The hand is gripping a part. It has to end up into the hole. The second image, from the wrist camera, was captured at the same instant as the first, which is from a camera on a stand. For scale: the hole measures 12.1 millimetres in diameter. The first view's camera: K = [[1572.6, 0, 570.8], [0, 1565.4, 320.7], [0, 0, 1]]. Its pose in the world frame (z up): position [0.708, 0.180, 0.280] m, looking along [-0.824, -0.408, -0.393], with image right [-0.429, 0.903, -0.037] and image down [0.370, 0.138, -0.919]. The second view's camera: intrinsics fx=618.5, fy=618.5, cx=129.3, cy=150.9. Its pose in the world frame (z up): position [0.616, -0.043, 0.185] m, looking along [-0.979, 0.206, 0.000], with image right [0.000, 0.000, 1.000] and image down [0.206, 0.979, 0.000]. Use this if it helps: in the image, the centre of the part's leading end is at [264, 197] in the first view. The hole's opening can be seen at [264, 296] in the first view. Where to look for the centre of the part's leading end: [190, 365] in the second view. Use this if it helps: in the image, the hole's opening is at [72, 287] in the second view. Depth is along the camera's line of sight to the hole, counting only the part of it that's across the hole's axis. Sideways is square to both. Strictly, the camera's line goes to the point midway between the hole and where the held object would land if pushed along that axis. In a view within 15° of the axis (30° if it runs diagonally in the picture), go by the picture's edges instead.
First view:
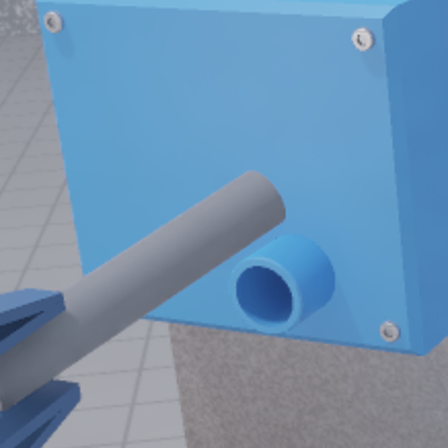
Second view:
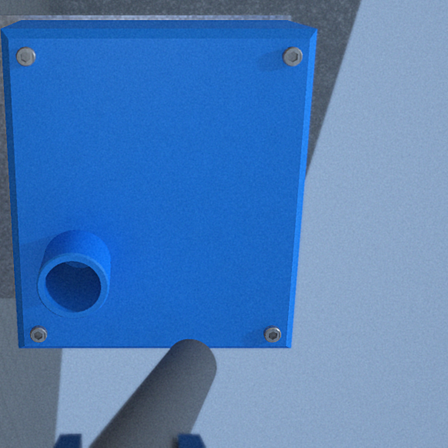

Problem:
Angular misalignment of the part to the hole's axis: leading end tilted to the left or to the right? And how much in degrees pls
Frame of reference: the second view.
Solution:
Right, 15 degrees
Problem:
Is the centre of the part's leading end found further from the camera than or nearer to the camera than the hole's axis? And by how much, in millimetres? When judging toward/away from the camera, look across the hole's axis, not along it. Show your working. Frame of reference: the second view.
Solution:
The second view: leading end at [190, 365], hole at [72, 287]
The first view: leading end at [264, 197], hole at [264, 296]
Let g be the gap along the axis, d the offset away from the second view's camera, and s the offset to the right in the second view
s ≈ 24.1 mm
In the second view it looks 11.0 mm out along the axis: 0.48 g + 0.86 d - 0.16 s = 11.0
In the first view it looks -9.7 mm out along the axis: 0.64 g - 0.63 d - 0.44 s = -9.7
Solving: g = 11.9 mm, d = 10.6 mm
Answer: Further, 10.6 mm
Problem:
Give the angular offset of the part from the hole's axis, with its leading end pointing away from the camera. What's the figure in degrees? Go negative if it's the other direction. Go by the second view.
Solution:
20
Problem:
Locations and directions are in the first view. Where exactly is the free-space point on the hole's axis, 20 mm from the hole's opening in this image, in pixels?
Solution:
[202, 339]
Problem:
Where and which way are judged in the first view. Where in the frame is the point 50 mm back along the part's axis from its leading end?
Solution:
[16, 361]
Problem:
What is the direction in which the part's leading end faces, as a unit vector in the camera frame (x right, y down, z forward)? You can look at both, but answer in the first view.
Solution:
[0.64, -0.54, 0.55]
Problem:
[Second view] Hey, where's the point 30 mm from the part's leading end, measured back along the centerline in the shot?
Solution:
[159, 416]
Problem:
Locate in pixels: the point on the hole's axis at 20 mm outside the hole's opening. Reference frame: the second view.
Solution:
[62, 341]
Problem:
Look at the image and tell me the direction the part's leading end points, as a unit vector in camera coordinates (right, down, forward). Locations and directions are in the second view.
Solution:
[0.25, 0.08, 0.96]
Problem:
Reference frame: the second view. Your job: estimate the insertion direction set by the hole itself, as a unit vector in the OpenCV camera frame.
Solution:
[0.00, -0.27, 0.96]
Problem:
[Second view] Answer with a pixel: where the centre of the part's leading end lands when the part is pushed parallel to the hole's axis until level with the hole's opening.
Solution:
[185, 331]
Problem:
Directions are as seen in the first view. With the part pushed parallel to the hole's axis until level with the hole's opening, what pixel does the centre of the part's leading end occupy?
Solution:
[301, 175]
